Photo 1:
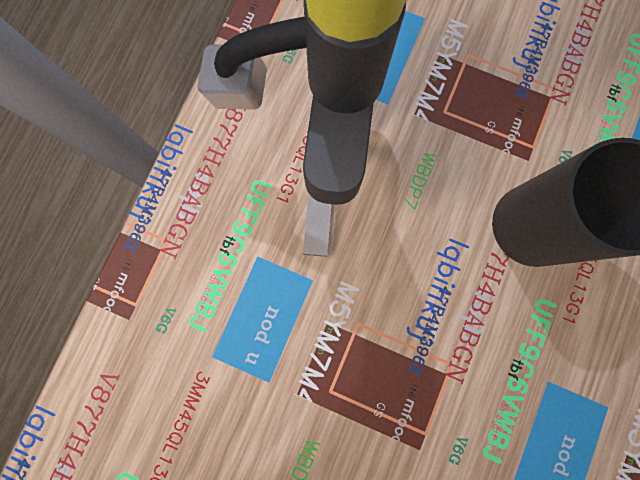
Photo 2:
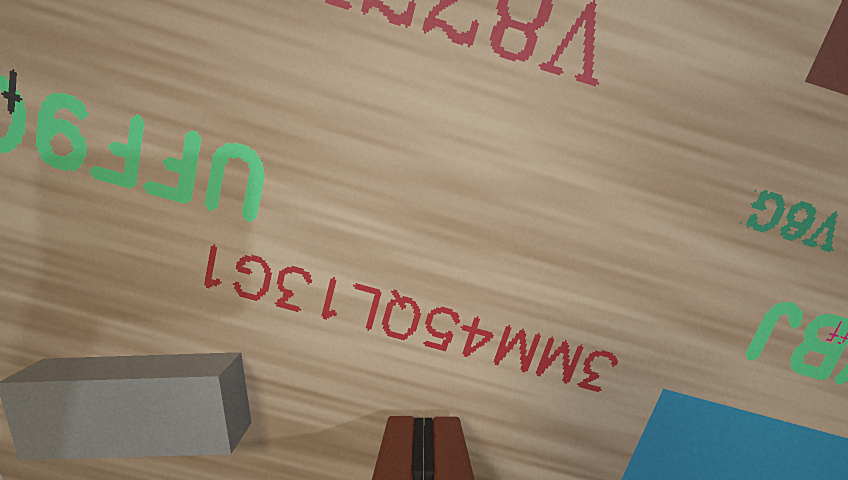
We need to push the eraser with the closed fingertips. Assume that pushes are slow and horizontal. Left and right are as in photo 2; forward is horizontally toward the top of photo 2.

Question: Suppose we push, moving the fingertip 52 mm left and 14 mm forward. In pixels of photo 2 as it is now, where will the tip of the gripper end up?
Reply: (210, 382)

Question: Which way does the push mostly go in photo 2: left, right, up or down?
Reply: left

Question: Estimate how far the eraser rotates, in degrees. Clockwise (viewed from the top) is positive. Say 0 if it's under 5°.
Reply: -6
